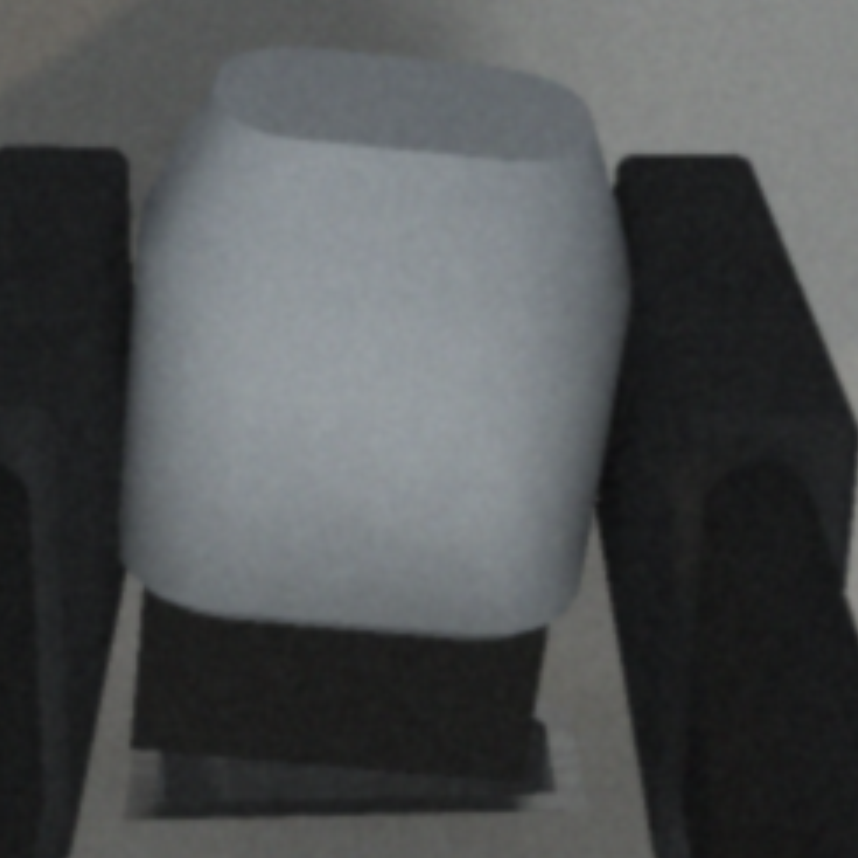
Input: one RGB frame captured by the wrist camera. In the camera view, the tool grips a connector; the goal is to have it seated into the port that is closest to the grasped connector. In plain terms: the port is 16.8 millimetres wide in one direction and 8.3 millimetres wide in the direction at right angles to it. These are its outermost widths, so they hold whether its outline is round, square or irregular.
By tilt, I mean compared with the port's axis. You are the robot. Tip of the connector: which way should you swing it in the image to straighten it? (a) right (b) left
a

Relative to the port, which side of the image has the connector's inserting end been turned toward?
Left

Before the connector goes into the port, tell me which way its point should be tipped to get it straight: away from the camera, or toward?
Toward

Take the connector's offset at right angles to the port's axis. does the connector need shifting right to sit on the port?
yes
